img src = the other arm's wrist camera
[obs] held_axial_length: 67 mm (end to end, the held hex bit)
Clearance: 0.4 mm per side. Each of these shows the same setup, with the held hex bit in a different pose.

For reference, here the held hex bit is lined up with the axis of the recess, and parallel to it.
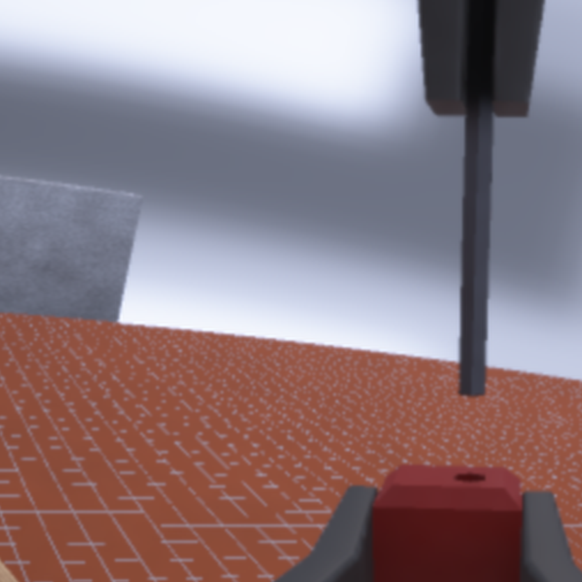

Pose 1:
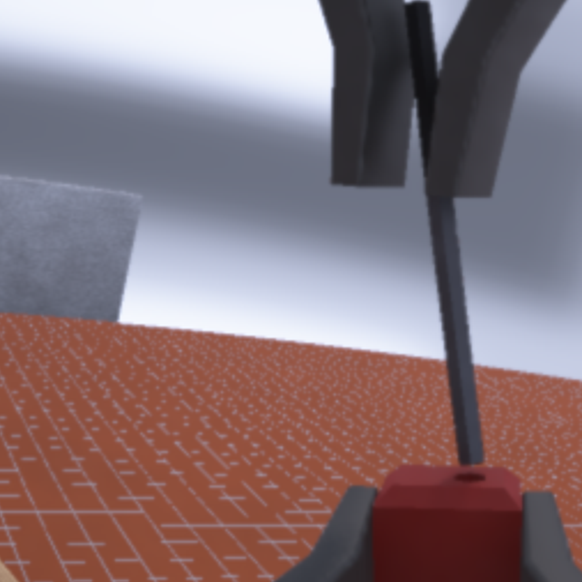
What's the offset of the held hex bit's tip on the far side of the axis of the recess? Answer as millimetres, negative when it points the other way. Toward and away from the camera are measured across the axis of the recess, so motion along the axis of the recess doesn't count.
3
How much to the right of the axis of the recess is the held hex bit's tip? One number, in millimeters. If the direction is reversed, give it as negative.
0
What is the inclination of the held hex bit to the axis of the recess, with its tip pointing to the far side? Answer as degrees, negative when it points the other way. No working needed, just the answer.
-6
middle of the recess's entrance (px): x=470, y=477
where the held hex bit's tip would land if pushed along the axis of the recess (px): x=471, y=472
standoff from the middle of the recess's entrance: 1 mm

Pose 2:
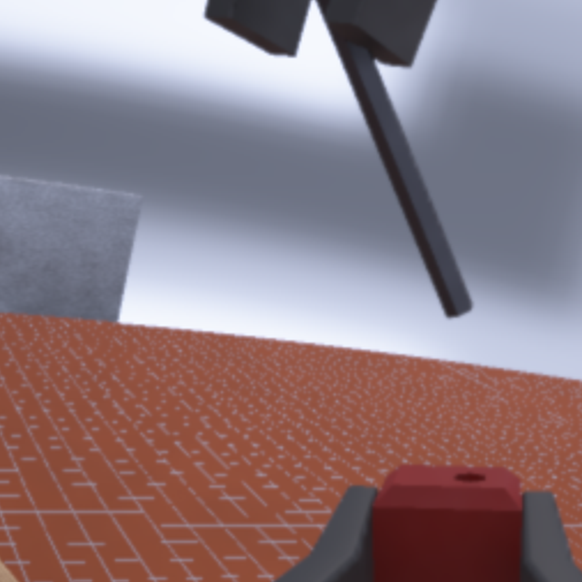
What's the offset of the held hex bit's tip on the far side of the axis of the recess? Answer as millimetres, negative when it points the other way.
-1
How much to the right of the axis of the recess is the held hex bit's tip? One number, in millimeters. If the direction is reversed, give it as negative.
-2
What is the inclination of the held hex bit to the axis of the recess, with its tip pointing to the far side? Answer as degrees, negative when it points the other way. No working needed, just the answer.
10
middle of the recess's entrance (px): x=470, y=477
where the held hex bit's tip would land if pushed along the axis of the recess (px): x=457, y=479
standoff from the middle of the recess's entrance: 23 mm

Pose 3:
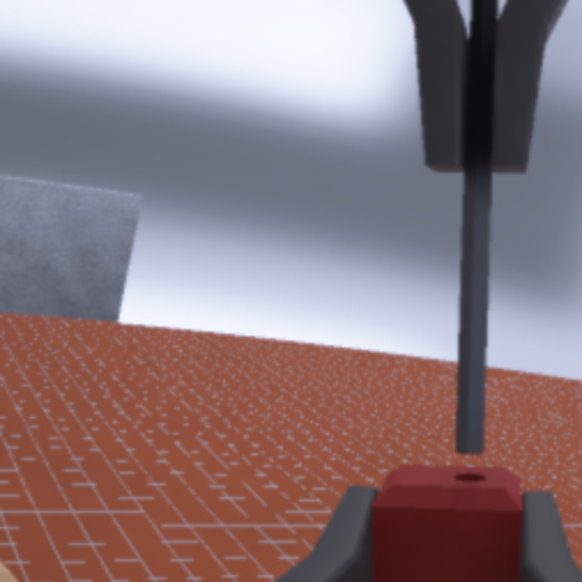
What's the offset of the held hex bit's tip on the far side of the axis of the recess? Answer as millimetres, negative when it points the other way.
-2
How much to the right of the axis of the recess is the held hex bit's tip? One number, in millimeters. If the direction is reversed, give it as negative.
0
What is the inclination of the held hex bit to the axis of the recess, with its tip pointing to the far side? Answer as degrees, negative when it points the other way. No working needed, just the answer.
-8
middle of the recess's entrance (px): x=470, y=477
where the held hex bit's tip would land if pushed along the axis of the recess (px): x=468, y=482
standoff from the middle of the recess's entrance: 4 mm

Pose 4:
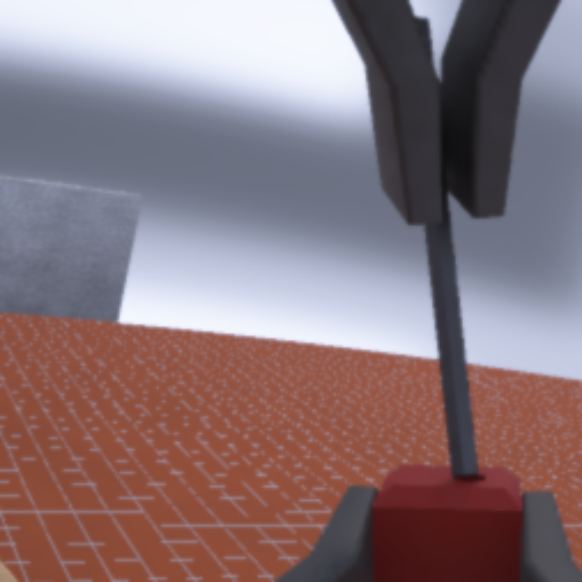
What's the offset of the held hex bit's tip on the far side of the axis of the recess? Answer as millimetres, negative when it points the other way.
-1
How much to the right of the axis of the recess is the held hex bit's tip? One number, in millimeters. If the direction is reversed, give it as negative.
-1
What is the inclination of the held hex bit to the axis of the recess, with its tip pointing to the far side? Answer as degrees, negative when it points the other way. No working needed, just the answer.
-13
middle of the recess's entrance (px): x=470, y=477
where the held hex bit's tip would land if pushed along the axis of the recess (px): x=465, y=479
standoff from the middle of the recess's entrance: 1 mm

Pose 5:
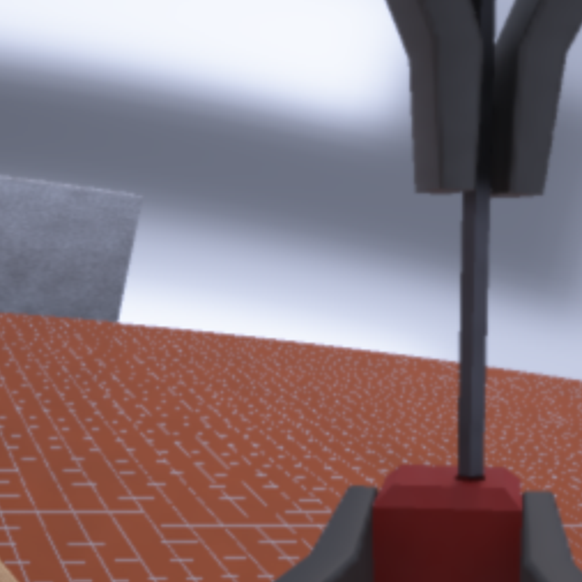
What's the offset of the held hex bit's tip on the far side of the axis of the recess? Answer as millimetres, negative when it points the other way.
0
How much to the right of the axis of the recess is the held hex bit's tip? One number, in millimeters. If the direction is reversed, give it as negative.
0
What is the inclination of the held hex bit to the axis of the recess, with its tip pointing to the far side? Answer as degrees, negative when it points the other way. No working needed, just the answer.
0
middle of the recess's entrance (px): x=470, y=477
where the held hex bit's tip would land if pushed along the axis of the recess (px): x=470, y=477
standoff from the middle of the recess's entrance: 1 mm

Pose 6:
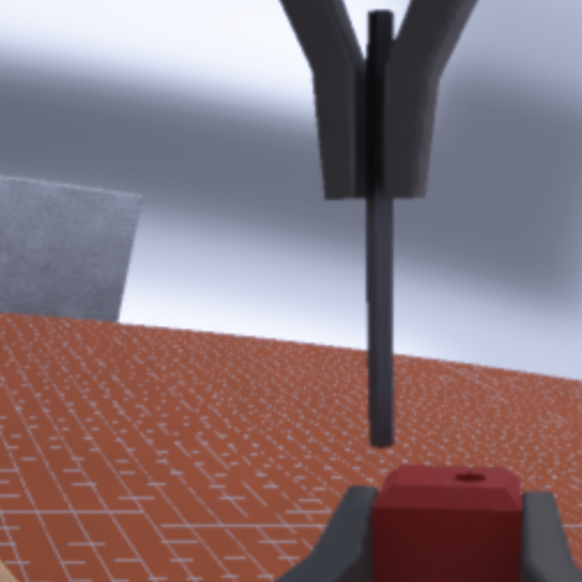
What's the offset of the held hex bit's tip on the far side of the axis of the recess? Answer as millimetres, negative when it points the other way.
18
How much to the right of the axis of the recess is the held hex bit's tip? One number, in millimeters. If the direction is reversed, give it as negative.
-13
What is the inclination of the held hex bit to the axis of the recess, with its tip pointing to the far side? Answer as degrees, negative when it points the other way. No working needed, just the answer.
2
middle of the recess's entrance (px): x=470, y=477
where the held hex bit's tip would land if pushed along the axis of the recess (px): x=382, y=446
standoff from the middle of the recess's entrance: 0 mm

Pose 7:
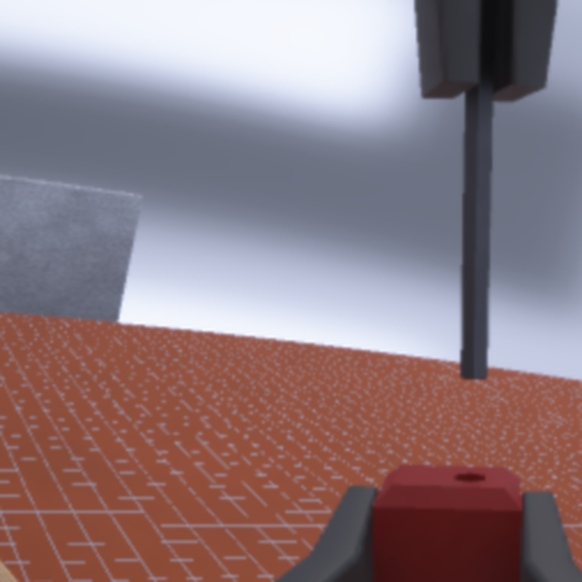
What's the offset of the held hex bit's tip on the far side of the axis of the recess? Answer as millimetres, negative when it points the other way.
0
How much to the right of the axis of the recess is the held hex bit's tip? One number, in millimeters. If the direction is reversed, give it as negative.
0
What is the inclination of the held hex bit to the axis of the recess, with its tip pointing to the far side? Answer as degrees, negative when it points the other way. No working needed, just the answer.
0
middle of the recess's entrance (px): x=470, y=477
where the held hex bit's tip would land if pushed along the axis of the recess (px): x=471, y=477
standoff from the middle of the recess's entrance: 14 mm
